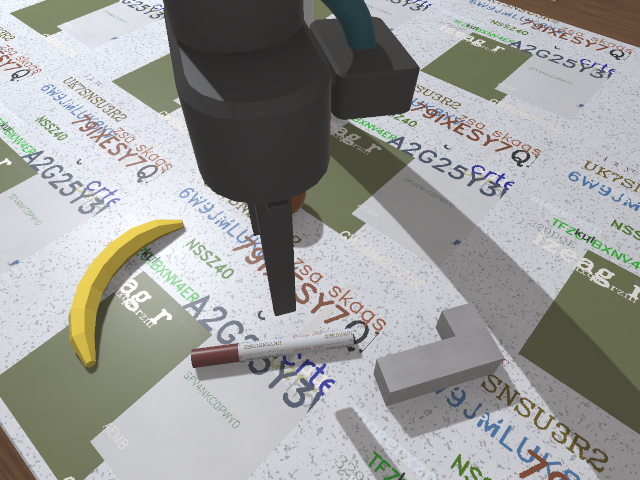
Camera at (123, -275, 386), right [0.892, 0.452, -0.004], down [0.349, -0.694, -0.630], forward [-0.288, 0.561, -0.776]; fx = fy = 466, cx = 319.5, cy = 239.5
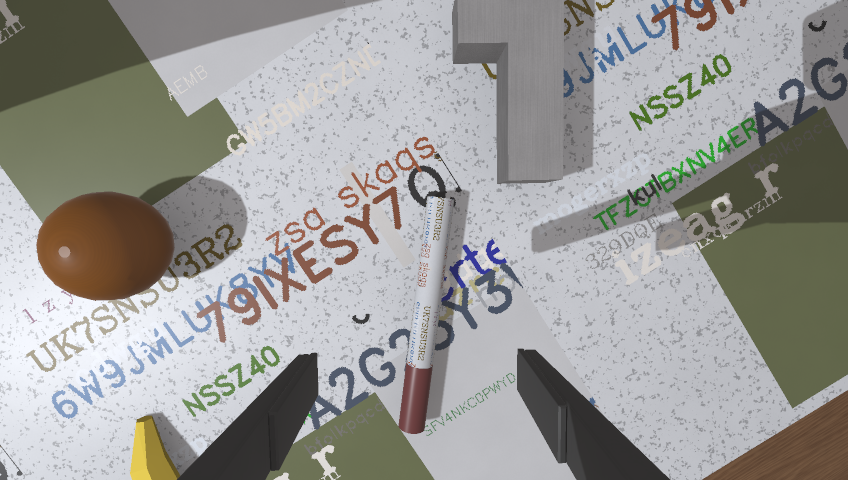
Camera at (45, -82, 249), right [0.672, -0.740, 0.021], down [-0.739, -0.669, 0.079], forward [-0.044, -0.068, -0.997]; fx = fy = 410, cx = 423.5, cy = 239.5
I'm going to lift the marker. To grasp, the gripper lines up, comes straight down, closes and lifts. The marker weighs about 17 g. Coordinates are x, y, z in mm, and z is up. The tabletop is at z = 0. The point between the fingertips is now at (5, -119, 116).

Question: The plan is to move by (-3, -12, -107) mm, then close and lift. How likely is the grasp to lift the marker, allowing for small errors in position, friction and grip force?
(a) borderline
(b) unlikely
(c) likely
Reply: a

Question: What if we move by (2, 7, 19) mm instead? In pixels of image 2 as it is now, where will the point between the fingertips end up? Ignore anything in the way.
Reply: (406, 375)

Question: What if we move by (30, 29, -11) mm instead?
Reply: (412, 243)

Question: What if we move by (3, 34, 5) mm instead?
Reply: (344, 301)

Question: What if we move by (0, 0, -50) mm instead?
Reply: (417, 327)

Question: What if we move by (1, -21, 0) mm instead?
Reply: (465, 409)

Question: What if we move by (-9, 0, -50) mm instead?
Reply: (403, 342)

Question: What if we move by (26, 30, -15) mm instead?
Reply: (404, 248)

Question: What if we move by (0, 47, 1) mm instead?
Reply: (309, 277)
